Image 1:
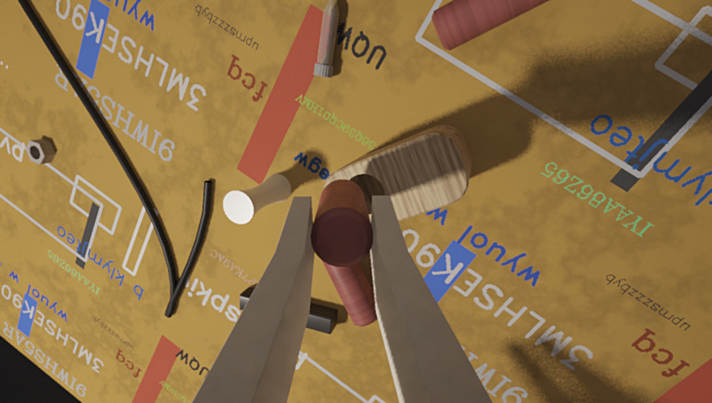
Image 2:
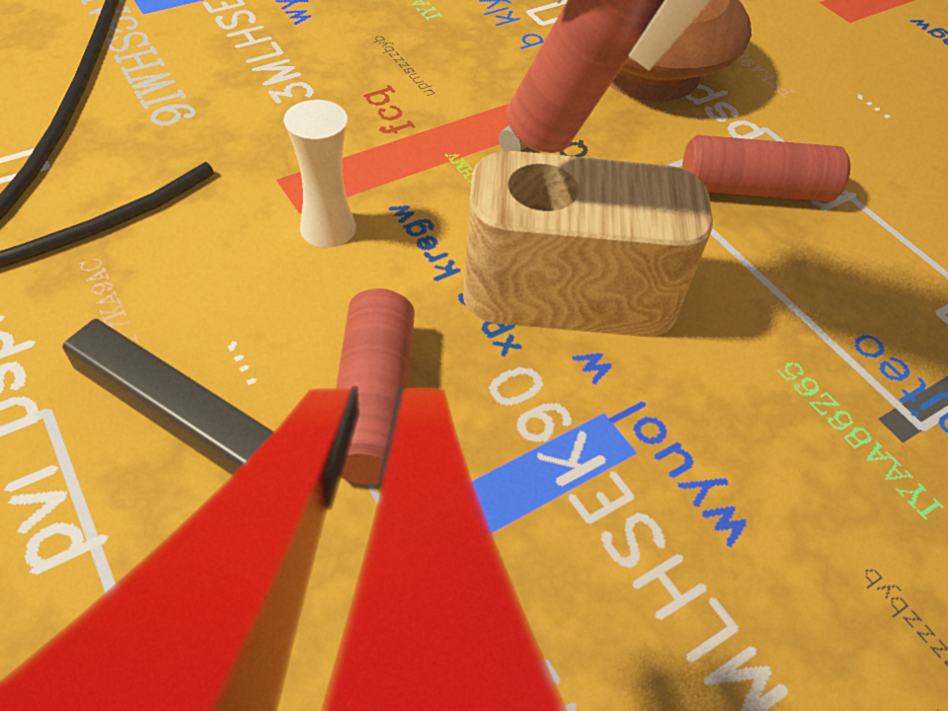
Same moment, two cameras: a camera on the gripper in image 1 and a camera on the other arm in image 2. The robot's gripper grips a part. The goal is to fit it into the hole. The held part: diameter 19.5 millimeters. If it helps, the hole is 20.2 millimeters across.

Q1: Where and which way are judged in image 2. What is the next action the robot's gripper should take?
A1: Tilt the part's tail end 19.3° left and 3.3° away from the camera, pivoting on its tip. Move the part 4 mm right and 3 mm toward the camera. Then slide it straight in.
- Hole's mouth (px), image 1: (364, 194)
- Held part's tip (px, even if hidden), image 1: (342, 200)
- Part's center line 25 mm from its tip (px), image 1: (342, 214)
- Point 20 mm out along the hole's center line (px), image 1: (351, 206)
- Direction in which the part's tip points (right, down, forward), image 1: [-0.03, -0.22, 0.97]
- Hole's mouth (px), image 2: (543, 186)
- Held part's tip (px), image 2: (535, 129)
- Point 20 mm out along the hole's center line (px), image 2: (553, 128)
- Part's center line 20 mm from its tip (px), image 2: (570, 73)
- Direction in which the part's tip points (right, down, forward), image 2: [-0.38, 0.48, 0.79]
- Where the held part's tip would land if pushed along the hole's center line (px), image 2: (528, 177)
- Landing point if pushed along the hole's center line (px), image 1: (353, 190)
